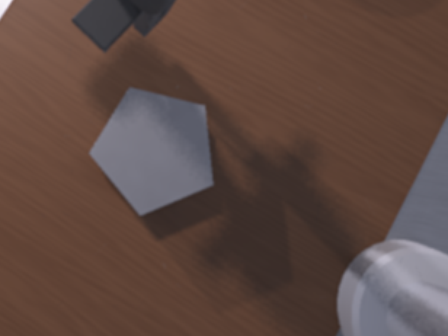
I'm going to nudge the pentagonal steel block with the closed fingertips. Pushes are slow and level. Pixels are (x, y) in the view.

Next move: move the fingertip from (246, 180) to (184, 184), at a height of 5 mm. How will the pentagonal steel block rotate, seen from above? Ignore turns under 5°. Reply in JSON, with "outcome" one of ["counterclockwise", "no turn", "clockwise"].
{"outcome": "clockwise"}
